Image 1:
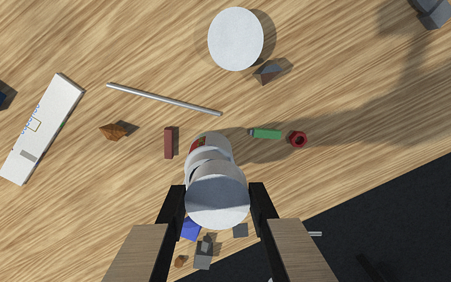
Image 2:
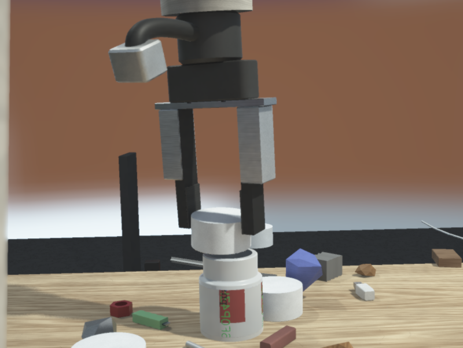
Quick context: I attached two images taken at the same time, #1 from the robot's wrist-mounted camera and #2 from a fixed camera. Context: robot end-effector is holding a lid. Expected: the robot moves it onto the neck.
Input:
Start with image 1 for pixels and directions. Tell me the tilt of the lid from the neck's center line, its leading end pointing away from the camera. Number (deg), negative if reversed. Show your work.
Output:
If it were straight, the lid would be seen about 36° from end-on
It's seen about 33° from end-on
Its rear end leans 36 - 33 = 3° towards the camera, so its leading end points away from the camera
Answer: 3

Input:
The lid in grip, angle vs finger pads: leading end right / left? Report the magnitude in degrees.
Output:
4° right
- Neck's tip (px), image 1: (209, 181)
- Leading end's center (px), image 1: (218, 184)
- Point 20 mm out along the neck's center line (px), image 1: (208, 194)
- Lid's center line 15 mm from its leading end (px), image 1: (218, 194)
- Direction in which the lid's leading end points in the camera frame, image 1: [0.02, -0.31, 0.95]
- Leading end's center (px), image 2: (221, 244)
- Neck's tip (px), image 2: (230, 252)
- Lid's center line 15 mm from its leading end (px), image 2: (221, 228)
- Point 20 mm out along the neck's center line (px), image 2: (229, 230)
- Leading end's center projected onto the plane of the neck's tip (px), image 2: (221, 251)
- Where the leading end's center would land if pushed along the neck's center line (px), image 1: (218, 180)

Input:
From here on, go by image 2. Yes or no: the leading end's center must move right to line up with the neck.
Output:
Yes

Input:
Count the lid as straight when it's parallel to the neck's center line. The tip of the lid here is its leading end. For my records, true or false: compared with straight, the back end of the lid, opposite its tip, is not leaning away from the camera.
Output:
True
